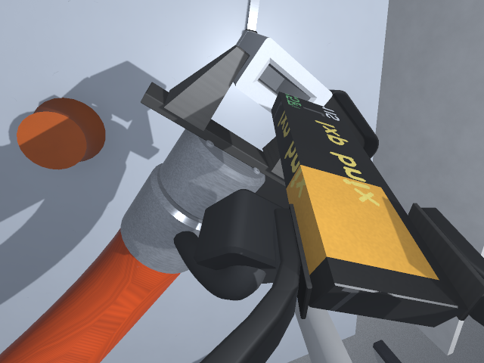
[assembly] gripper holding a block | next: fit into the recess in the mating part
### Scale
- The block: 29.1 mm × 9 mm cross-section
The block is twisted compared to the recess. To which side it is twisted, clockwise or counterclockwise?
Counterclockwise

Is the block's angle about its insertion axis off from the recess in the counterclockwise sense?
Yes.

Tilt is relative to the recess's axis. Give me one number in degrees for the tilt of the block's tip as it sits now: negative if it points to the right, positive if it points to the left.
-9°

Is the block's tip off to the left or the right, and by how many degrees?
The right, 9°

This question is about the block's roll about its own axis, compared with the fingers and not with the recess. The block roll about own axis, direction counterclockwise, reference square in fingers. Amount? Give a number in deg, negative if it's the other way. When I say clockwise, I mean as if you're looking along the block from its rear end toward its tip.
-20

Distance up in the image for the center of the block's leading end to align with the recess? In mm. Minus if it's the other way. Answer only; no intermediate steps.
3

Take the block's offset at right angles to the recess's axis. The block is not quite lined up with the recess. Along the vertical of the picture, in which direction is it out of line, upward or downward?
Downward

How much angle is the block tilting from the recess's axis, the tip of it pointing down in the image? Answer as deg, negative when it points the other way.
-6
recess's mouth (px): (285, 90)
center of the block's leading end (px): (304, 110)
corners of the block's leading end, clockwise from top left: (278, 91), (338, 111), (328, 128), (270, 110)
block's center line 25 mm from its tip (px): (317, 139)
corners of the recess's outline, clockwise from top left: (270, 63), (312, 98), (299, 114), (257, 81)
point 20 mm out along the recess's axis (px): (298, 101)
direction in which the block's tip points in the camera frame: [0.00, -0.64, 0.77]
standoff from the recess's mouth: 25 mm
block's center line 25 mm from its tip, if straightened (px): (329, 132)
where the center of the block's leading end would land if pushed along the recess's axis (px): (287, 95)
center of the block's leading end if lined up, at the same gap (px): (302, 104)
